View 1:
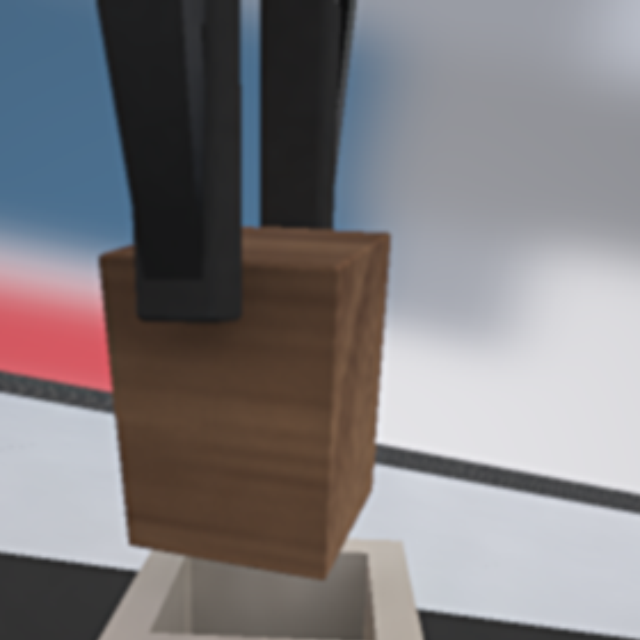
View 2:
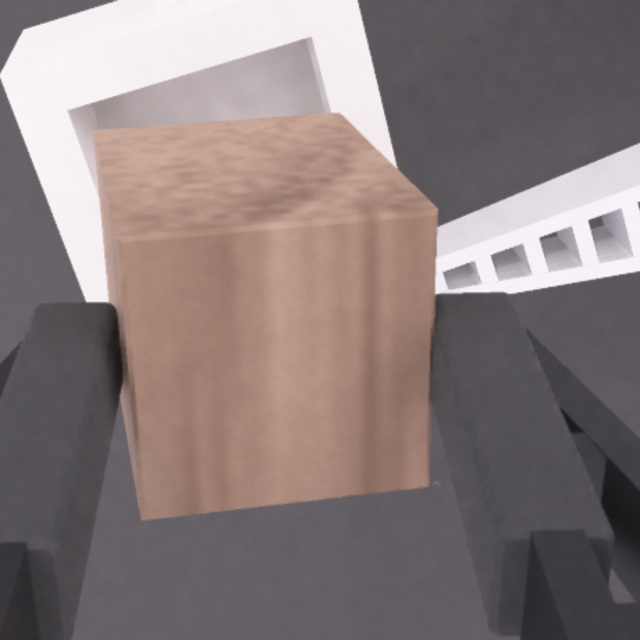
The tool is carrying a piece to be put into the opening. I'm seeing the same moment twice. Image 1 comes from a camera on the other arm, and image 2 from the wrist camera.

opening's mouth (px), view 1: (270, 588)
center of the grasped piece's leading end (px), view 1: (258, 518)
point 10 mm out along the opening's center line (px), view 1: (271, 521)
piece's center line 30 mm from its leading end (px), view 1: (256, 289)
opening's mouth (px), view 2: (224, 191)
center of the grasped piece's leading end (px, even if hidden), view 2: (222, 239)
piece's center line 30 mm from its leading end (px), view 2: (273, 348)
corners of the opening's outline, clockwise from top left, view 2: (67, 110), (311, 36), (371, 266), (146, 330)
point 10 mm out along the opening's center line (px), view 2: (227, 221)
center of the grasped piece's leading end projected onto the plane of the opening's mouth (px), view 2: (220, 208)
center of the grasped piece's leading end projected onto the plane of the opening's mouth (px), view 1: (258, 584)

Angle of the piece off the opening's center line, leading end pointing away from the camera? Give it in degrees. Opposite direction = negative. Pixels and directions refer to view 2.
2

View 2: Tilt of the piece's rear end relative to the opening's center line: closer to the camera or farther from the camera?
closer

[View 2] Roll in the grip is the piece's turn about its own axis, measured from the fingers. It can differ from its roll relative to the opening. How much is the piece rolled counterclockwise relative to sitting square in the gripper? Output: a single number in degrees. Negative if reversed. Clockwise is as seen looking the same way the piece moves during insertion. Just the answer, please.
0

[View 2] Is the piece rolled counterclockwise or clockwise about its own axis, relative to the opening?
clockwise

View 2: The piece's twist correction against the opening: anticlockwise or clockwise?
The twist correction is anticlockwise.

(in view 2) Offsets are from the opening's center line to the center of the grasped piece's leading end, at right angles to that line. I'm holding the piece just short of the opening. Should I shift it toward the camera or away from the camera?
I should shift it toward the camera.

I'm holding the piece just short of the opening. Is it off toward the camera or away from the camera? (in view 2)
It's off away from the camera.

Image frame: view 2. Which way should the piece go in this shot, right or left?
It should go right.

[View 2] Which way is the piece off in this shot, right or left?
It's off to the left.

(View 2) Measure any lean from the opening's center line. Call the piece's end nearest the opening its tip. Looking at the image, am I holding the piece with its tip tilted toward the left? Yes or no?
Yes

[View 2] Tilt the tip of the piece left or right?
Right

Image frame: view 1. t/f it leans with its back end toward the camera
true

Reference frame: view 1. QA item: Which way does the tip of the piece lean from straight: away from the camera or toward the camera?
The tip leans 7° away from the camera.
